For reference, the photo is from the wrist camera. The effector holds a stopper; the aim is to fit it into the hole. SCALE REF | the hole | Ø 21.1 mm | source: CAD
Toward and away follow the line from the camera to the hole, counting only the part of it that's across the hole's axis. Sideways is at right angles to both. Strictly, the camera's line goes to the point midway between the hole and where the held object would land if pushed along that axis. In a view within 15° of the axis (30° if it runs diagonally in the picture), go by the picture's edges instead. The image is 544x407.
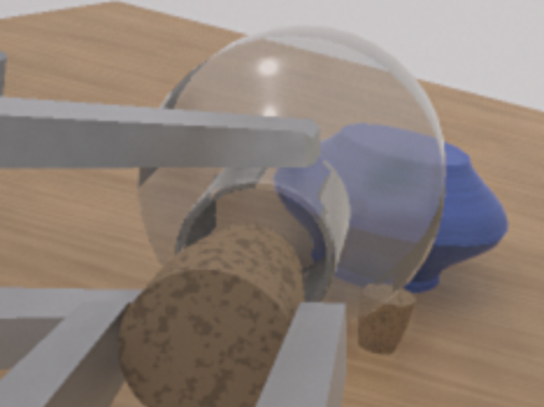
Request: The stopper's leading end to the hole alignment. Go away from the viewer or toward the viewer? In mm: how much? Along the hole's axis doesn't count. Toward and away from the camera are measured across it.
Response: 0 mm
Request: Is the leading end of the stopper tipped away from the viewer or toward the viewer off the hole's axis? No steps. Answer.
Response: Toward
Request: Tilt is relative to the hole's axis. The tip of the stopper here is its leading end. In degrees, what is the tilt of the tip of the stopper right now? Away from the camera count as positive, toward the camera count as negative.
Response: -5.1°
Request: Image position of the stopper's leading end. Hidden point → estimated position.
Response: (247,274)
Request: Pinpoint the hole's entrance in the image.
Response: (255,257)
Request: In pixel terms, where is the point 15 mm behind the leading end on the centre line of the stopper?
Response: (221,324)
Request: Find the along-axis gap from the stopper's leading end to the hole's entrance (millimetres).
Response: 7 mm
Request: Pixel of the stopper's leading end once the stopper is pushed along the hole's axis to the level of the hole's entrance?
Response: (255,259)
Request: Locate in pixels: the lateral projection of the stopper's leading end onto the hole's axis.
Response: (247,273)
